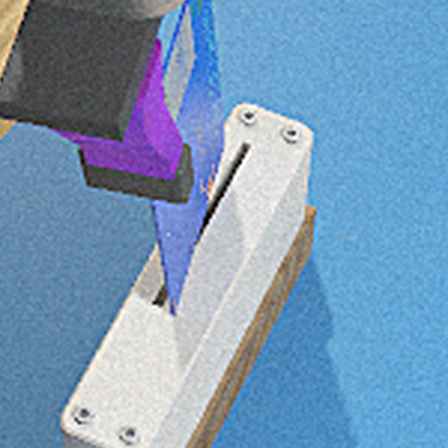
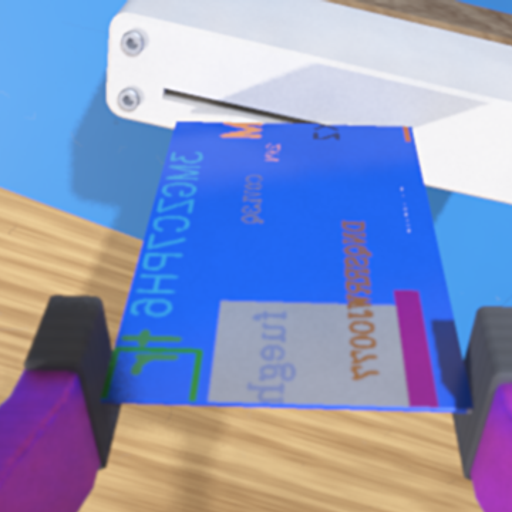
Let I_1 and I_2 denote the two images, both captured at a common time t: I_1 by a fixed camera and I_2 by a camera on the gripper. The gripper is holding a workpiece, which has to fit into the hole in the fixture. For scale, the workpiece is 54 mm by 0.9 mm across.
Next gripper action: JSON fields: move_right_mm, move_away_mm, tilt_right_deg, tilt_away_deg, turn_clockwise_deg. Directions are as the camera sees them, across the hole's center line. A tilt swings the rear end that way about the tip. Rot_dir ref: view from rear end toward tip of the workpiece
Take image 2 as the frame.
{"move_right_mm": -2.8, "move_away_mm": 0.0, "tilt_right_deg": -3, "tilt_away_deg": -3, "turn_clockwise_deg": 11}
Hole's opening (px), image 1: (203, 222)
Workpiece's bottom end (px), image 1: (199, 227)
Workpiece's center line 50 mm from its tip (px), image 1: (185, 127)
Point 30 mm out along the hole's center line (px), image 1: (203, 161)
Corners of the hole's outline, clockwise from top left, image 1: (242, 141), (251, 144), (162, 307), (152, 303)
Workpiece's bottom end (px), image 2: (294, 124)
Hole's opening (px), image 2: (282, 120)
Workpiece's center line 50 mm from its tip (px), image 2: (290, 256)
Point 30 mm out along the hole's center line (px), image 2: (272, 182)
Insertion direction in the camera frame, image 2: [0.07, -0.64, 0.76]
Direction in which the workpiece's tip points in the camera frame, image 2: [0.02, -0.69, 0.73]
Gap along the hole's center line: 1.4 mm
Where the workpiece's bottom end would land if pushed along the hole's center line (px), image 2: (294, 122)
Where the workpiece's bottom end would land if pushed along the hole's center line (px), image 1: (199, 230)

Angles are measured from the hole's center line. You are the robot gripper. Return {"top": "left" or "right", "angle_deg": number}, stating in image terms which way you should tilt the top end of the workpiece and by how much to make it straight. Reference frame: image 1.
{"top": "right", "angle_deg": 4}

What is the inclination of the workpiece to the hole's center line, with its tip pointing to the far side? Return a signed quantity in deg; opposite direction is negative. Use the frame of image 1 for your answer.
2

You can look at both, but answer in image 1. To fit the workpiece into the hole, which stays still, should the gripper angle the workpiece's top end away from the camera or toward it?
Angle the top end 2 degrees away from the camera.
